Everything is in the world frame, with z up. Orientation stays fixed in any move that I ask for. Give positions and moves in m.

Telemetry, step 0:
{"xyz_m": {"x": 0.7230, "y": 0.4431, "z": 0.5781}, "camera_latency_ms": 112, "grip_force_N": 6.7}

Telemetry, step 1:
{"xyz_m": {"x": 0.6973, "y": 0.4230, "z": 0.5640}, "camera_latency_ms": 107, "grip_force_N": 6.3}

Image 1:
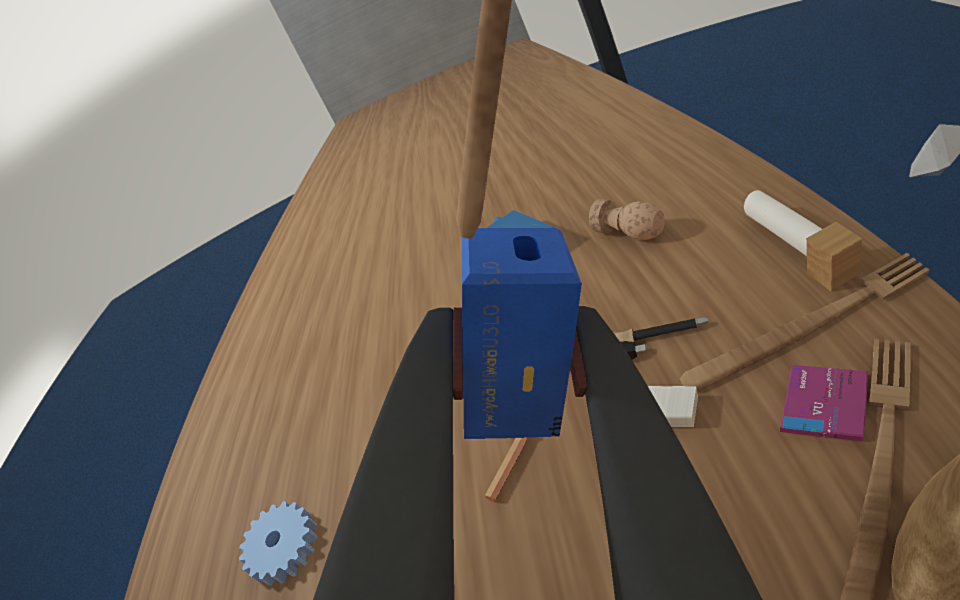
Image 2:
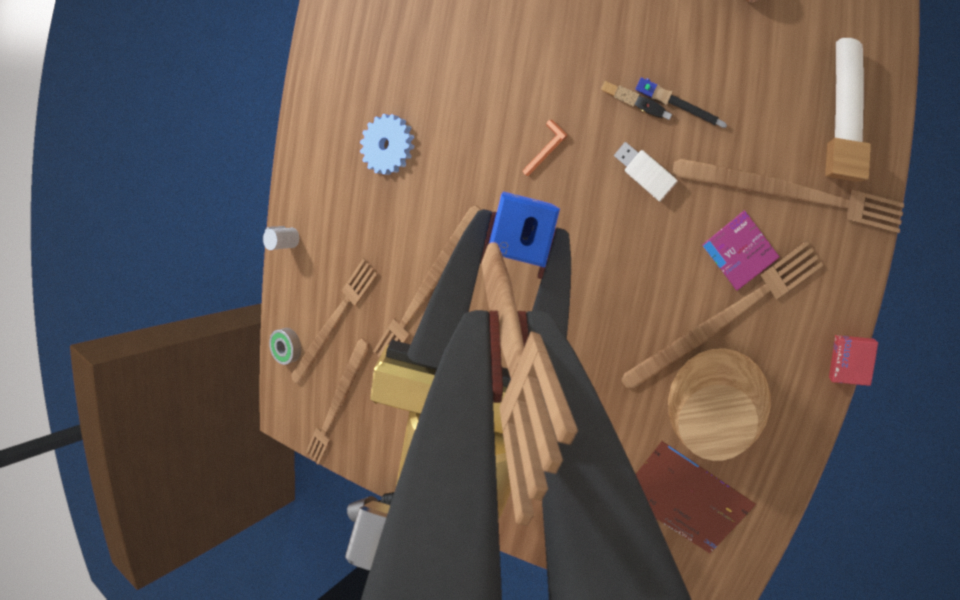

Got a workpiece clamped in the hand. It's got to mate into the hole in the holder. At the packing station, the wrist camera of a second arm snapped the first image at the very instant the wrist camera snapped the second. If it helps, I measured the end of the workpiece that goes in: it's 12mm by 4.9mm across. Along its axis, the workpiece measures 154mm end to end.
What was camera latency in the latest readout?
107 ms
